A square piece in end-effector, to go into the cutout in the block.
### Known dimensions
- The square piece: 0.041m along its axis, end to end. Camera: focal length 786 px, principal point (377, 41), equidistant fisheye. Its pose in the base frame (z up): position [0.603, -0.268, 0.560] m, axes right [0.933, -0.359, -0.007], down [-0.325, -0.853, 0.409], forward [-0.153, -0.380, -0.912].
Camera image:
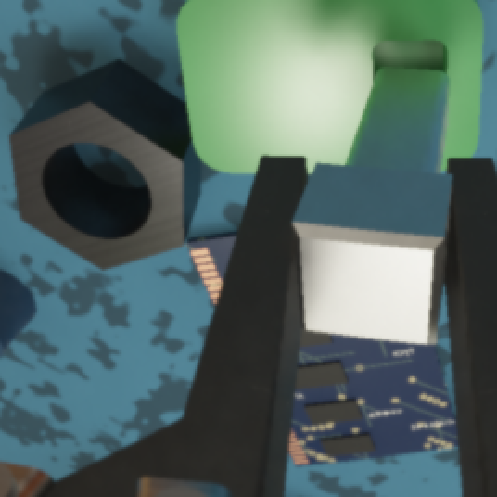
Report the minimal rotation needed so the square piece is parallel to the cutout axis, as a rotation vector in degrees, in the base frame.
[3, 8, 0]

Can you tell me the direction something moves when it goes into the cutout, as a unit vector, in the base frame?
[0.00, 0.00, -1.00]

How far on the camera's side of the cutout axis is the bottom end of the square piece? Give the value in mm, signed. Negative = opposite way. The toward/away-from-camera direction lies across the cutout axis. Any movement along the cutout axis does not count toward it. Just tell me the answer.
-1.9

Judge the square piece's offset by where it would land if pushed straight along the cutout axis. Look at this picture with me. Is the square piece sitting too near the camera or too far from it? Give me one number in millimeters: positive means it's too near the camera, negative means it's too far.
-1.9 mm

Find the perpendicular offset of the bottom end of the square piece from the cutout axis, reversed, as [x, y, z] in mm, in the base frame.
[0.5, 1.8, 0.0]

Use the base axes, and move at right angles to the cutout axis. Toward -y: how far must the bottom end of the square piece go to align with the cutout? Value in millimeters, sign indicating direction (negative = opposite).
-1.8

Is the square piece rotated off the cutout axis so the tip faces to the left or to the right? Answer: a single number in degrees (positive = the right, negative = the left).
8

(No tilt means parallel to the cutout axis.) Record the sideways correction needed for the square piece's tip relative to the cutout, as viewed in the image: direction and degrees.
Left, 8°

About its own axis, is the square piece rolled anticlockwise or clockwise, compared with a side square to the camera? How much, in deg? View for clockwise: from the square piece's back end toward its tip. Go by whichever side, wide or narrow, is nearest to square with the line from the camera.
anticlockwise, 10°
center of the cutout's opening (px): (410, 74)
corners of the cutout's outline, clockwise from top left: (371, 41), (447, 39), (446, 106), (373, 107)
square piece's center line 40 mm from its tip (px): (367, 286)
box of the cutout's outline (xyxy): [371, 39, 447, 107]
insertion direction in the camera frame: [0.01, -0.41, 0.91]
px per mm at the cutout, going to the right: 6.6
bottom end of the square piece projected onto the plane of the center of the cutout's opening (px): (410, 85)
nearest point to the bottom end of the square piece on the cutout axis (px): (411, 90)
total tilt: 8°
